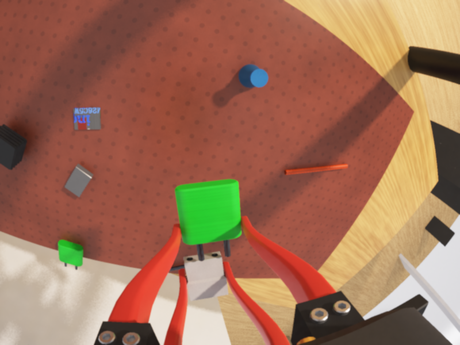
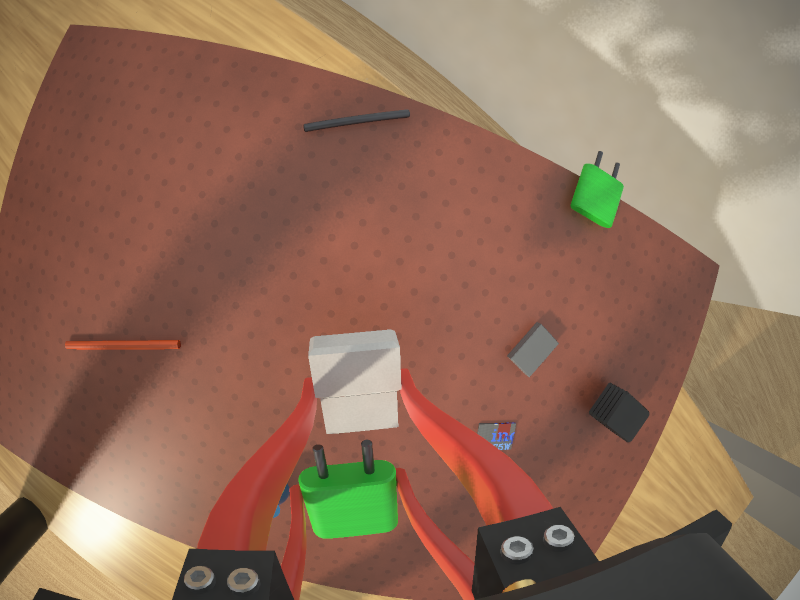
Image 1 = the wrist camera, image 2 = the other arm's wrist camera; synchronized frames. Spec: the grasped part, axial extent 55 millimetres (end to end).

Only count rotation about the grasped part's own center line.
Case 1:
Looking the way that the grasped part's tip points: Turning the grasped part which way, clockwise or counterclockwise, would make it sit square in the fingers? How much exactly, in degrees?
clockwise, 5°
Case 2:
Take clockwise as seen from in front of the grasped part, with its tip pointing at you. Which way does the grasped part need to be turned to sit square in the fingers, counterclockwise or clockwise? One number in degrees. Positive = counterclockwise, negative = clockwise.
5
